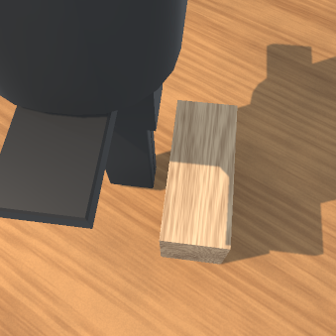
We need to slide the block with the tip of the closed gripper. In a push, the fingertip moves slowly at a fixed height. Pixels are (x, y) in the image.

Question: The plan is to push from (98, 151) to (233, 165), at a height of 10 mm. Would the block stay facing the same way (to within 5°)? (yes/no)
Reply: no
